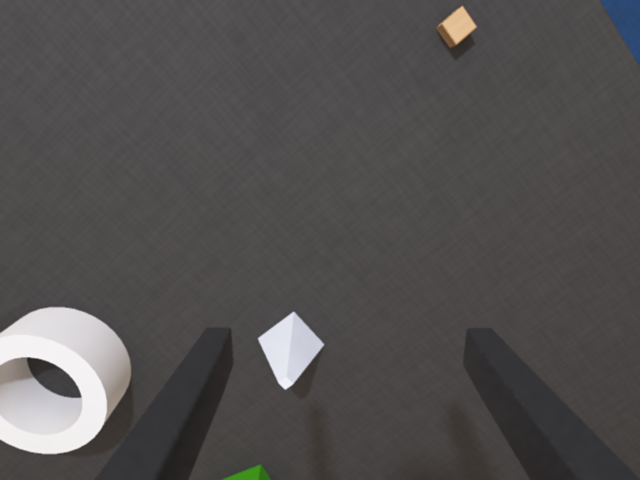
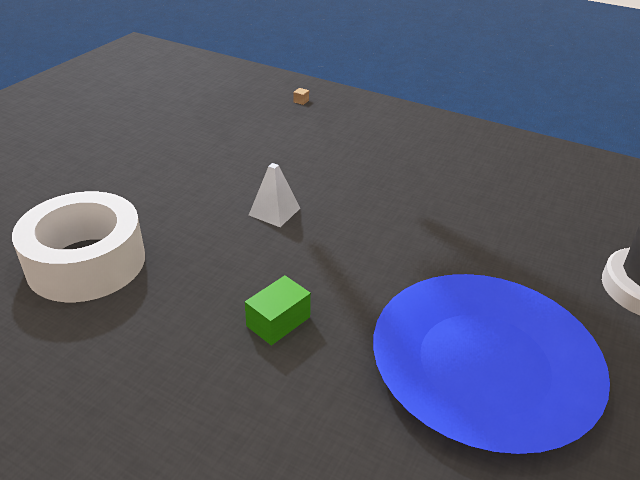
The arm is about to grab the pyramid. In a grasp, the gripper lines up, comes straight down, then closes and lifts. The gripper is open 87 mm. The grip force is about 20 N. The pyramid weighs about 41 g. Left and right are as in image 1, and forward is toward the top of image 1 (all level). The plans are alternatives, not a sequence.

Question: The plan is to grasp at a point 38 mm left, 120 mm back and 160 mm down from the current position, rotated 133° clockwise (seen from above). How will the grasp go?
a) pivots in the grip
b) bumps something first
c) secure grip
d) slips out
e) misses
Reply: c

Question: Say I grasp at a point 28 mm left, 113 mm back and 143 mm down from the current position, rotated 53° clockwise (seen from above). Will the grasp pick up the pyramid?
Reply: No.

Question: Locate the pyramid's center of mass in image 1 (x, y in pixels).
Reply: (289, 352)

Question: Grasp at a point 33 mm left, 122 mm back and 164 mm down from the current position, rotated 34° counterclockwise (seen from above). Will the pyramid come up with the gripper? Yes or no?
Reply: Yes

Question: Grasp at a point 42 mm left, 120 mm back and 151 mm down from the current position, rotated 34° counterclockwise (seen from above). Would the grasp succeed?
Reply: Yes.

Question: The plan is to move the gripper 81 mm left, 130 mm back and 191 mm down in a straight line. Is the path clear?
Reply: No

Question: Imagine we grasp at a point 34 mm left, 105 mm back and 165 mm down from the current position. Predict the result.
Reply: It slips out as the fingers close.

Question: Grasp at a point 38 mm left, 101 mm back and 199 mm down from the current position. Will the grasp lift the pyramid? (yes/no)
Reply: no

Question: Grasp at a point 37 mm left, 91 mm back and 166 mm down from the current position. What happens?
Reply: The fingers miss it, and close on air.

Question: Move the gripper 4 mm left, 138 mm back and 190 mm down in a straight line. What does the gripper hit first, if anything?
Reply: The pyramid

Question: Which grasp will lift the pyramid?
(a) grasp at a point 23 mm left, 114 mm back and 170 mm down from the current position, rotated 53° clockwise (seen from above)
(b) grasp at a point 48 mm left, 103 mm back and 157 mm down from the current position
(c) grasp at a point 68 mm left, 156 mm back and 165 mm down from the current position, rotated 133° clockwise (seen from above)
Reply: (a)

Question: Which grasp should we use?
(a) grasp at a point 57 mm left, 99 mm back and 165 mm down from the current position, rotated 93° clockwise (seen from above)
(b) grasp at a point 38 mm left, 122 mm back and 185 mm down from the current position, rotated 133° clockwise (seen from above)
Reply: (b)
